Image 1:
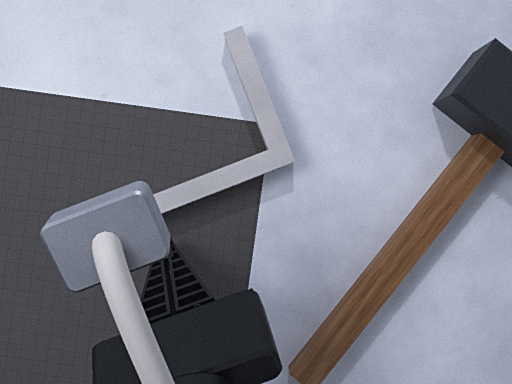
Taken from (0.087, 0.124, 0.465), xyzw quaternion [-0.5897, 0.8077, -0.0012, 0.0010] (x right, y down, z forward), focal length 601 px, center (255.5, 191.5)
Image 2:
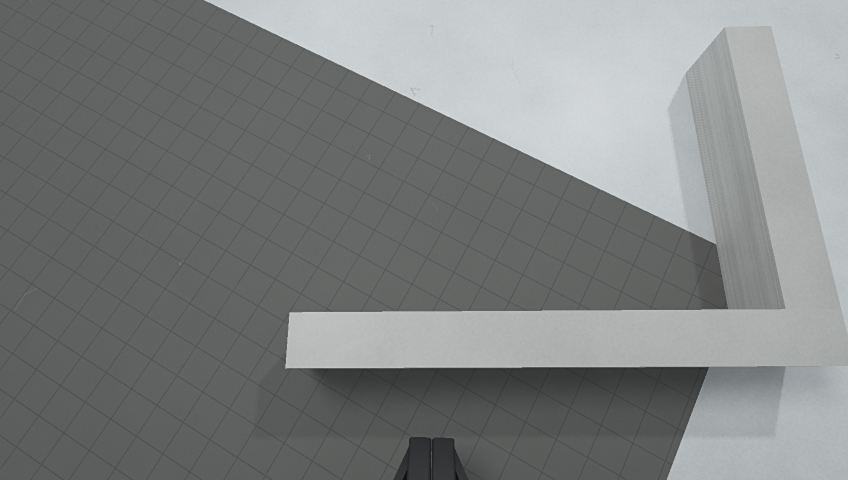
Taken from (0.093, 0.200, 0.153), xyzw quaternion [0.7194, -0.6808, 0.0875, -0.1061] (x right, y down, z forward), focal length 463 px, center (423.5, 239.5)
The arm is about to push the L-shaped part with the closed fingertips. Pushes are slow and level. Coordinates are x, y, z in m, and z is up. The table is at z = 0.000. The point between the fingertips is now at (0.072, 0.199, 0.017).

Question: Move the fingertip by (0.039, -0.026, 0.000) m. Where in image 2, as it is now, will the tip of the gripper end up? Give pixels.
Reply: (528, 315)

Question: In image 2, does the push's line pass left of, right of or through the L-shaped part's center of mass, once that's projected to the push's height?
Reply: Left of it

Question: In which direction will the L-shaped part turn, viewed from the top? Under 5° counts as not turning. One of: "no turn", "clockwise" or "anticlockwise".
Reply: clockwise

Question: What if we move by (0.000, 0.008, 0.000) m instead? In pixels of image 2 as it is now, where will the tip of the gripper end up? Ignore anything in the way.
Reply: (403, 451)

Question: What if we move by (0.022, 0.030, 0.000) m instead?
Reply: (332, 364)
